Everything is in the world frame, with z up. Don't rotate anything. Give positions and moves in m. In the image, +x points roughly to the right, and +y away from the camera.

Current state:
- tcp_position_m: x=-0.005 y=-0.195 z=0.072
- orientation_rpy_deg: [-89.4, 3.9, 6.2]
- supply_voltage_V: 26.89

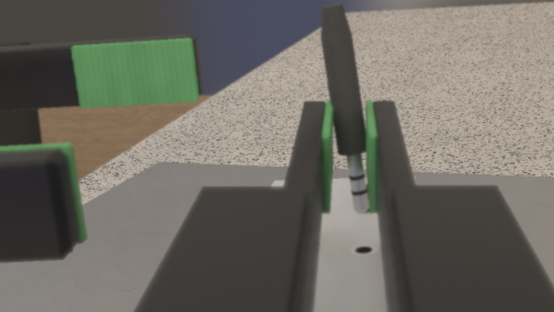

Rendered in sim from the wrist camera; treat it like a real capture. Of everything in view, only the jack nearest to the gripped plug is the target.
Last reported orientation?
[-89.4, 3.9, 6.2]
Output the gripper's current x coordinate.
-0.005 m
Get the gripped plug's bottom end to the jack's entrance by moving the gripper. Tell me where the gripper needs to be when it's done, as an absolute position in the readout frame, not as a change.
x=-0.005 y=-0.199 z=0.065
